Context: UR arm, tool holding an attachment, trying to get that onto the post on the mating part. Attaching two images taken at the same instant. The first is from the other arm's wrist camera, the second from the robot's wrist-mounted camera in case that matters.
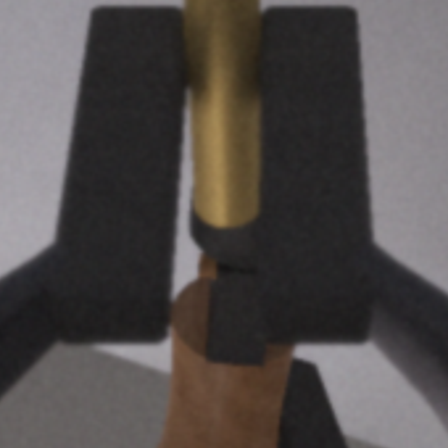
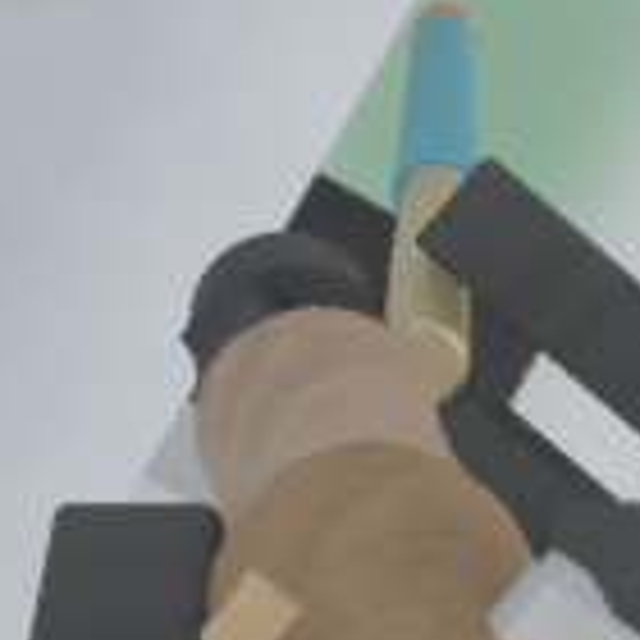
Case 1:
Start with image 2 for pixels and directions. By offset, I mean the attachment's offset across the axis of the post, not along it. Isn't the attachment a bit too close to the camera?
Yes
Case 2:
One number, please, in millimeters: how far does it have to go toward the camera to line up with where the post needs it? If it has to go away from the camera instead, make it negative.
-2.8 mm
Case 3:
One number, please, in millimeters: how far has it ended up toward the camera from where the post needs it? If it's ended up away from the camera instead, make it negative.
+2.8 mm
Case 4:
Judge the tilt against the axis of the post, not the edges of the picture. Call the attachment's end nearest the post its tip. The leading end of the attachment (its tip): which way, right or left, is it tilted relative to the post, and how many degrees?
Left, 10°
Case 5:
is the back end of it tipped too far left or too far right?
right
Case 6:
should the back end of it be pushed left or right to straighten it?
left
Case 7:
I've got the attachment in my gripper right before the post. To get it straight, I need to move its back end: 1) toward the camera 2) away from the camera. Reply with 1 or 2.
2
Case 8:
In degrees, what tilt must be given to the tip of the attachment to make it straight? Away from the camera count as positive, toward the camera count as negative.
-2°
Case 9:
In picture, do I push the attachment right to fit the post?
Yes
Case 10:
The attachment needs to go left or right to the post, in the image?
Right
